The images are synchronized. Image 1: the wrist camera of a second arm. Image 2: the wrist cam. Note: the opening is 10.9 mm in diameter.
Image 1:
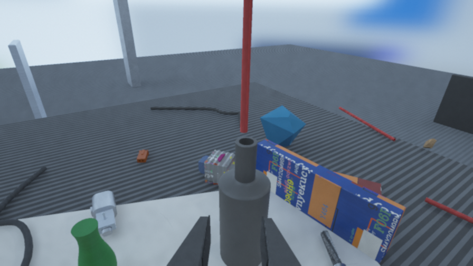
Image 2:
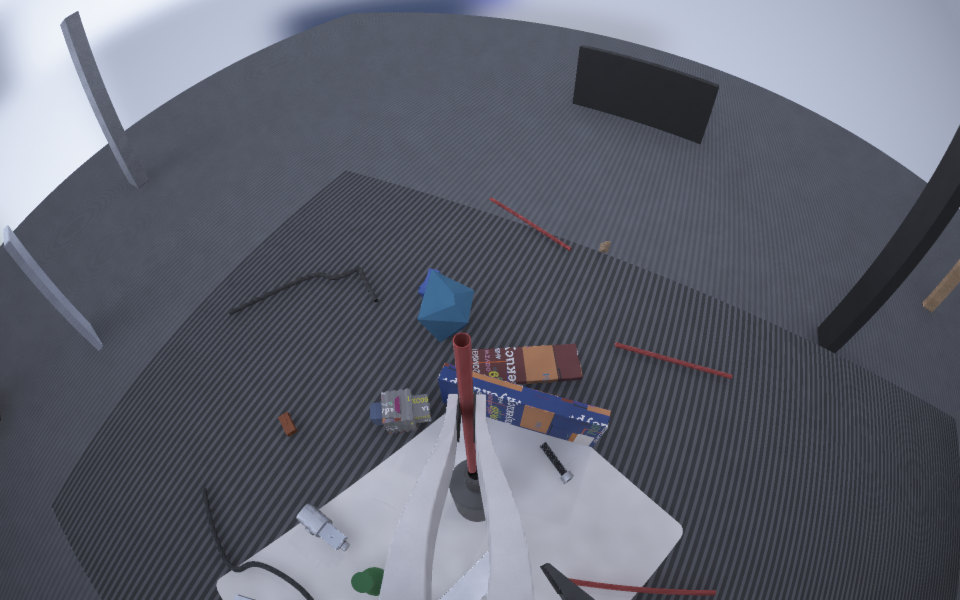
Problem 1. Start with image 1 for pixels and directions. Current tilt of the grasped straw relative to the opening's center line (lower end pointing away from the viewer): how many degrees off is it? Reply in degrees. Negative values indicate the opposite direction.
0

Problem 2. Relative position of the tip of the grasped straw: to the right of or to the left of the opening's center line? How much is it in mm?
Left, 2.0 mm

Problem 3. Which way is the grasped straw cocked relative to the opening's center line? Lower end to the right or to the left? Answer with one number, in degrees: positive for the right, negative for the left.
0

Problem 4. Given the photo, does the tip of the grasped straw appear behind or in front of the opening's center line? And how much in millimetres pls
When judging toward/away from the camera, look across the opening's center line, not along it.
Behind, 1.1 mm
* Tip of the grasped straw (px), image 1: [243, 131]
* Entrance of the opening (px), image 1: [246, 141]
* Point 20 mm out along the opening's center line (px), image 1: [247, 115]
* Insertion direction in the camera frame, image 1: [-0.02, 0.89, 0.45]
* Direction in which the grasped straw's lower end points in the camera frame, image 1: [-0.02, 0.89, 0.45]
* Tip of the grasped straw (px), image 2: [472, 469]
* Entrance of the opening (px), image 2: [476, 471]
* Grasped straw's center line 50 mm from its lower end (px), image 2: [470, 445]
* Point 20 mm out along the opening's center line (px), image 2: [475, 464]
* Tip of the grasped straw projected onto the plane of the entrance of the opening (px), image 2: [472, 471]
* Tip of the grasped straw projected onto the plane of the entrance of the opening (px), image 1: [243, 140]

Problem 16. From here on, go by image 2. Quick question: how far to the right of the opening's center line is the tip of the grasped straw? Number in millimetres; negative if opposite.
-2.3

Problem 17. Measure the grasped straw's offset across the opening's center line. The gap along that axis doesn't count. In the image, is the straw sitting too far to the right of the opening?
No
